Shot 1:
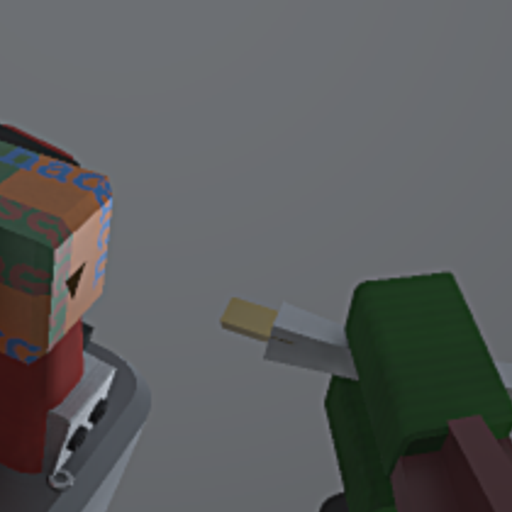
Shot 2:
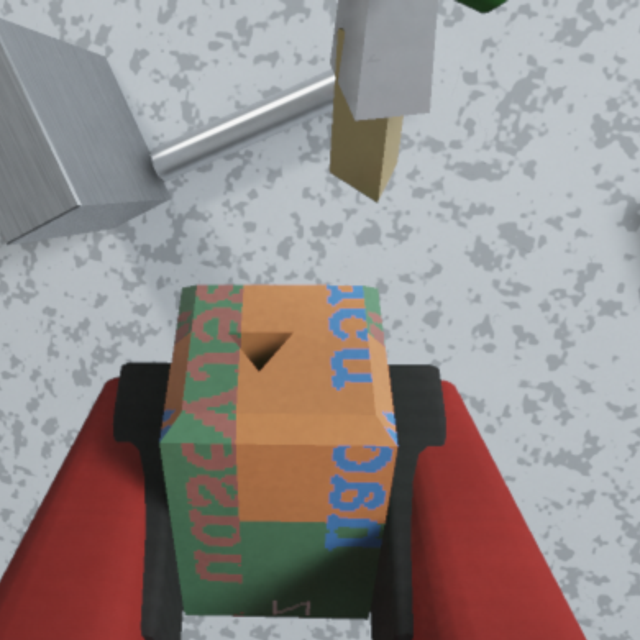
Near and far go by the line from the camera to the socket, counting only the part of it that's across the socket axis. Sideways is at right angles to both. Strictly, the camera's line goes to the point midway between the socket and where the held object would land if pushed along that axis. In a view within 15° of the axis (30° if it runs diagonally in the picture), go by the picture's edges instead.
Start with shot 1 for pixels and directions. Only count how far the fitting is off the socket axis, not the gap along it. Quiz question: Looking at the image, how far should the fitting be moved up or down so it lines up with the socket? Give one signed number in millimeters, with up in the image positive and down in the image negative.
-1.9 mm
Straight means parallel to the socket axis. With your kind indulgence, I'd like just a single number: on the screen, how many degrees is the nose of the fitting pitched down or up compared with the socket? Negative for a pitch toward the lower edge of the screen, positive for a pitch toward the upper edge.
+2°
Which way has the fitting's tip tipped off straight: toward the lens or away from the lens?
Toward the lens, by 2°.
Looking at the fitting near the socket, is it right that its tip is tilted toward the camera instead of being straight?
Yes
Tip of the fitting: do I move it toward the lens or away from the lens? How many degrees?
Away from the lens, 2°
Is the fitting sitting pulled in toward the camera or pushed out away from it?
Pushed out away from the camera, 7.4 mm.
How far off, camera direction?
7.4 mm too far from the camera.
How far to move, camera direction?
7.4 mm toward the camera.
